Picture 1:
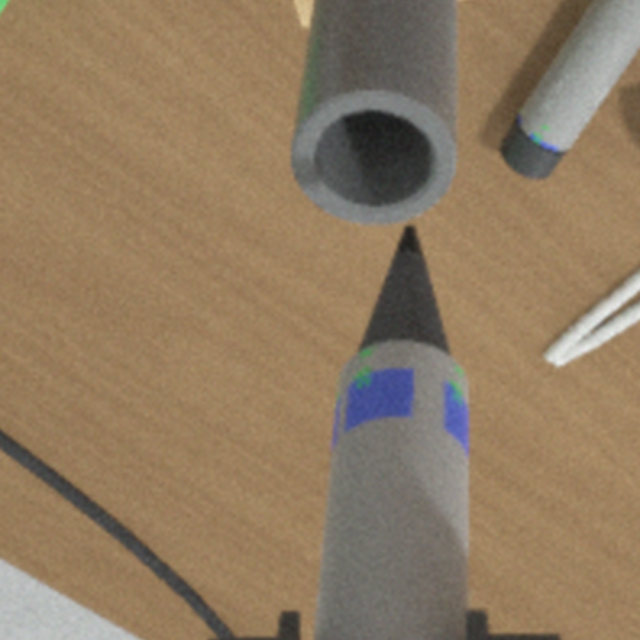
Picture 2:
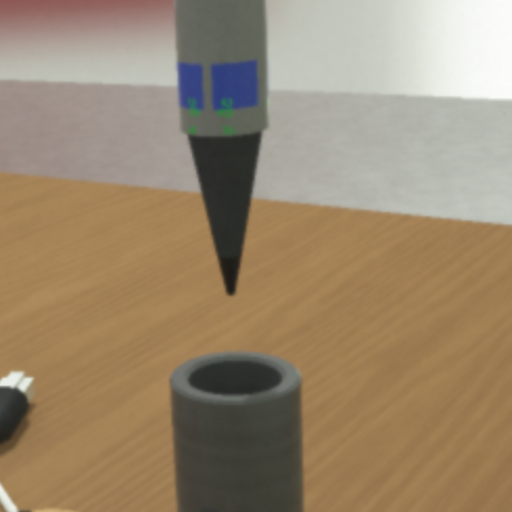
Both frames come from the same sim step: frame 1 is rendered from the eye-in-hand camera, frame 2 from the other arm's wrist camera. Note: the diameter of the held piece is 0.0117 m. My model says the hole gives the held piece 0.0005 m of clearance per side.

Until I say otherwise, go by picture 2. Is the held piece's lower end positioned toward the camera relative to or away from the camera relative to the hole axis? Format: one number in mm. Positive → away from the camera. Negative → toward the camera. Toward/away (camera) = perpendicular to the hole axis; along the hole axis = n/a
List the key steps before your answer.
Picture 2: leading end at [230, 294], hole at [234, 374]
Picture 1: leading end at [410, 228], hole at [372, 162]
Let g be the gap along the axis, d the offset away from picture 2's camera, and s the offset to the right in picture 2
s ≈ -0.1 mm
In picture 2 it looks 10.8 mm out along the axis: 0.92 g + 0.39 d = 10.8
In picture 1 it looks 4.3 mm across the axis (right is positive): 0.99 d - 0.16 s = 4.3
Solving: g = 9.9 mm, d = 4.3 mm
Answer: 4.3
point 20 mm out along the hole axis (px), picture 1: [363, 286]
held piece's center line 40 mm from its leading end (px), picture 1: [395, 541]
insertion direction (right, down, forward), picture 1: [0.05, -0.63, 0.77]
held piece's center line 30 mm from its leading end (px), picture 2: [222, 72]
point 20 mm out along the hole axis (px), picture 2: [229, 230]
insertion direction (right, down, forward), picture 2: [0.07, 0.96, 0.26]
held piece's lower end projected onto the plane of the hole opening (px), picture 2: [233, 362]
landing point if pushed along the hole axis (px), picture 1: [412, 169]
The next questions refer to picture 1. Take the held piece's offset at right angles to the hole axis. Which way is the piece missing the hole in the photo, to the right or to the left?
It's missing it to the right.
